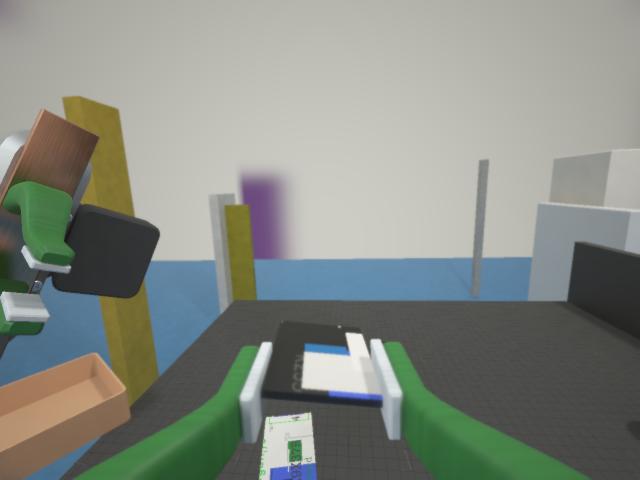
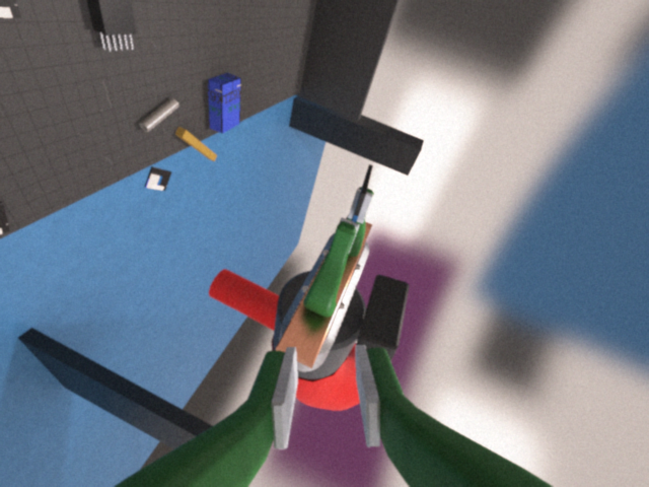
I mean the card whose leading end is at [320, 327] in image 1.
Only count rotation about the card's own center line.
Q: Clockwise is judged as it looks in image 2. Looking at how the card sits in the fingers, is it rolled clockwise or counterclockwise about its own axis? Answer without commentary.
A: Counterclockwise
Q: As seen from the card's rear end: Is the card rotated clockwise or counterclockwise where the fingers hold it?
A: Clockwise
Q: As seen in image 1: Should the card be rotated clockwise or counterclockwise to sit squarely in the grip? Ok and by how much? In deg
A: Counterclockwise, 8 deg
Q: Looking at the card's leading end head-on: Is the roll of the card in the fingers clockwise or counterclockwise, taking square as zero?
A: Counterclockwise
